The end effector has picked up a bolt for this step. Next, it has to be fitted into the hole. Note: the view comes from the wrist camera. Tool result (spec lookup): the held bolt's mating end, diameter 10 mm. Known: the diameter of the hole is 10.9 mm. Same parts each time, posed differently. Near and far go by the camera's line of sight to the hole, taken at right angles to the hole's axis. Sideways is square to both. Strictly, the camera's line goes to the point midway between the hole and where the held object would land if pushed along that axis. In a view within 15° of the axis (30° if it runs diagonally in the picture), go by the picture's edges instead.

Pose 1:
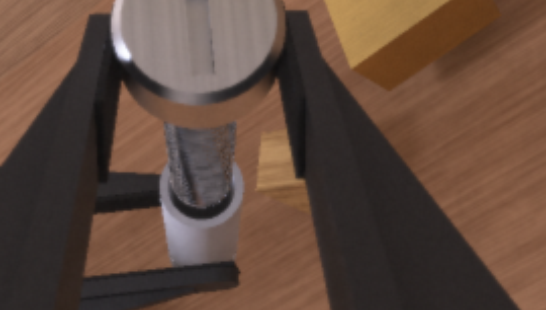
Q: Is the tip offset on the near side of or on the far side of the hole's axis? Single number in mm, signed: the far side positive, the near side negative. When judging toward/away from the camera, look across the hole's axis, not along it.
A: 0.0

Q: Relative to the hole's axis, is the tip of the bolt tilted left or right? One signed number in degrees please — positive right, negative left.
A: 0

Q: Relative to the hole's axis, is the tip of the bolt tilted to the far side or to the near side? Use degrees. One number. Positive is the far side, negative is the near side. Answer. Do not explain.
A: 0
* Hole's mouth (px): [201, 186]
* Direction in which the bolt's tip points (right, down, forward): [0.02, 0.43, 0.90]

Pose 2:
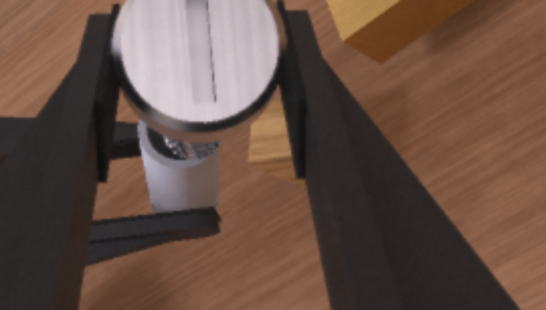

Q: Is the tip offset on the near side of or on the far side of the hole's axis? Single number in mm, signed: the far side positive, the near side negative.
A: -0.8

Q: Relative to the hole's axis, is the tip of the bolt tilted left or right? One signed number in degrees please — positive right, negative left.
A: -1

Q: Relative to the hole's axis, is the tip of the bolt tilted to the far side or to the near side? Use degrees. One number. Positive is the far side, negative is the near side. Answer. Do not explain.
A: 9
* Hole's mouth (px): [179, 127]
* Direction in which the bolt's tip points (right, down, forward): [0.00, 0.28, 0.96]

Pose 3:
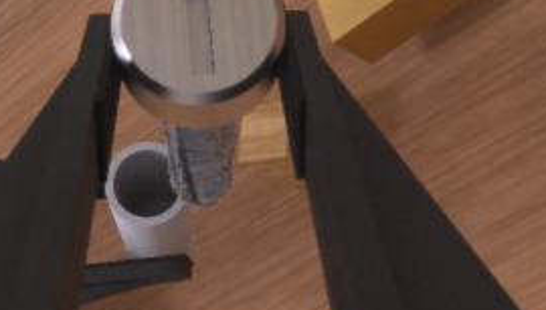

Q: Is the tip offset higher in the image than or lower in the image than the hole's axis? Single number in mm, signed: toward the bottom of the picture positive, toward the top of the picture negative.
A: -0.2

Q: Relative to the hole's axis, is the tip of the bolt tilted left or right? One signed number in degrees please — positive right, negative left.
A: 0

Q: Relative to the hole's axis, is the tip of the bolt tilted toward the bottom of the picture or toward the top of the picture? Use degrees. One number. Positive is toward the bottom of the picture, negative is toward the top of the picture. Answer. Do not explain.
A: 2
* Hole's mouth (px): [147, 183]
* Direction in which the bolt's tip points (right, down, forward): [0.02, 0.43, 0.90]

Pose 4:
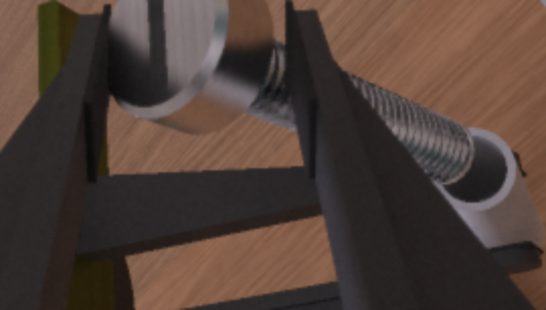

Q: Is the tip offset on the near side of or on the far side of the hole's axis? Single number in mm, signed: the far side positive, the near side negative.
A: -0.8

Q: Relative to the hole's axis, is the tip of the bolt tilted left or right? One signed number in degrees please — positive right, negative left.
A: 19
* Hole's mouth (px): [472, 169]
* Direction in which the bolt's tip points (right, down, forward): [0.67, 0.32, 0.68]

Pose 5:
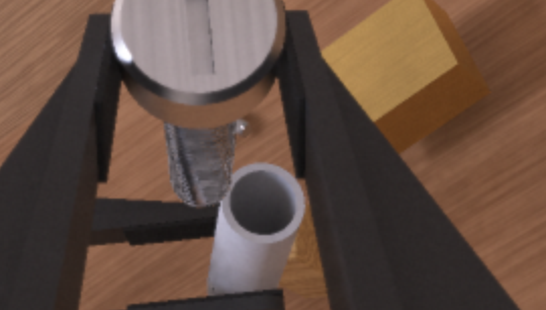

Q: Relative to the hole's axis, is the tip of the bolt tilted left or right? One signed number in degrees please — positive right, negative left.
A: 2

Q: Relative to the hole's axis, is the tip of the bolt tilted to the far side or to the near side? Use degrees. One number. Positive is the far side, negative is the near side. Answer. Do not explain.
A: 6
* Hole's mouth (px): [263, 202]
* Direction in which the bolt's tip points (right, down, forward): [0.02, 0.43, 0.90]

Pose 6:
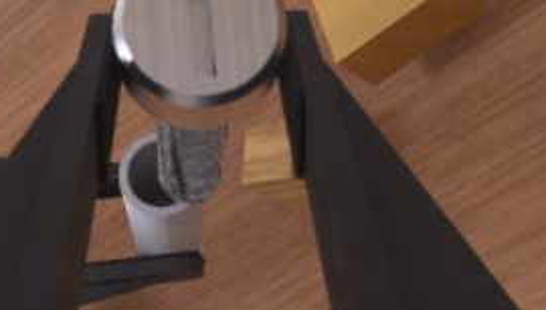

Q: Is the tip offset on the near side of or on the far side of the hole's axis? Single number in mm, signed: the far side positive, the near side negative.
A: -1.0

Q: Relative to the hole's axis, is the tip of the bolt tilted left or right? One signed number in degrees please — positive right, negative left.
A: -2

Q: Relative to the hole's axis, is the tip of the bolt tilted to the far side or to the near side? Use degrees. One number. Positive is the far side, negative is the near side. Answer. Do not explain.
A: 1
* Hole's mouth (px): [161, 173]
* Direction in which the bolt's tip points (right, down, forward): [-0.01, 0.42, 0.91]

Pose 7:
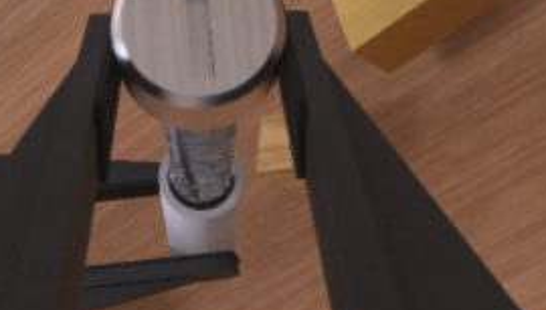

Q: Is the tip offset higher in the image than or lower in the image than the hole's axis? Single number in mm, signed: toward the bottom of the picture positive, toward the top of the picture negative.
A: -0.2

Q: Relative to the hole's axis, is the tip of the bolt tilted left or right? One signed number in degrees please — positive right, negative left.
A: 0

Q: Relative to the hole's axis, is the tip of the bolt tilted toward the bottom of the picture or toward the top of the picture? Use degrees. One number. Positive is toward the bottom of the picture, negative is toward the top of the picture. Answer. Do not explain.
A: 0
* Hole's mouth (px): [201, 176]
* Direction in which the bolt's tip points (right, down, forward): [0.02, 0.42, 0.91]

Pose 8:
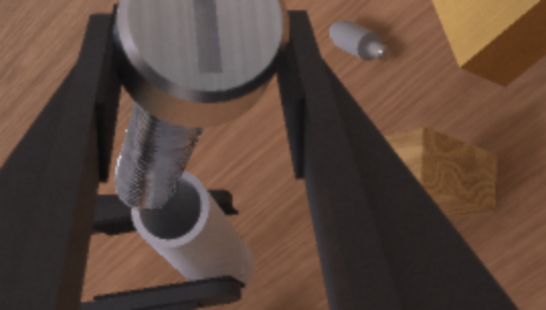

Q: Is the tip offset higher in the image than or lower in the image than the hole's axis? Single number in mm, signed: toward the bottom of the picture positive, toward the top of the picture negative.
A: 0.3

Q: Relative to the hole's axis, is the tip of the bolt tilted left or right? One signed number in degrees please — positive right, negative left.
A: -20

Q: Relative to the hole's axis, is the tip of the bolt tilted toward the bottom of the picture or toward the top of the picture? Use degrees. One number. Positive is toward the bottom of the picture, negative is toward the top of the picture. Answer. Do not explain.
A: 1
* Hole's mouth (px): [170, 207]
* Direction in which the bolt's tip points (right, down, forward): [-0.14, 0.44, 0.89]
